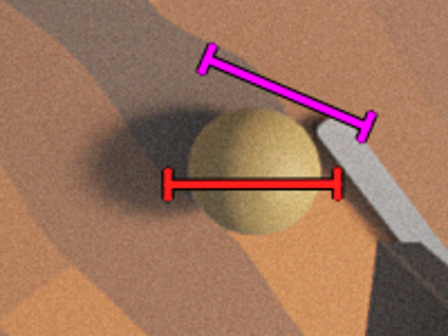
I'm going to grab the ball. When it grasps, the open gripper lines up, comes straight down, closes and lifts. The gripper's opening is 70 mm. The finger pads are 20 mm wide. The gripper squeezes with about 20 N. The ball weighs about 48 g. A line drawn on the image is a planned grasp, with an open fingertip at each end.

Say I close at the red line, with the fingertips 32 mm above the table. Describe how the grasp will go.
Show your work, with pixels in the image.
Open fingertips: (167, 184) and (337, 183)
Way in: clear.
The fingers overlap it by 22 mm from their tips.
Width at the pads: 51 mm
Once gripped, the pads press on it about 10° from head-on.
Weight: about 48 g
Center of mass: (252, 170), 4 mm horizontally from the middle of where it's gripped
The pads can hold that.
Answer: It's held firmly, and lifts cleanly.
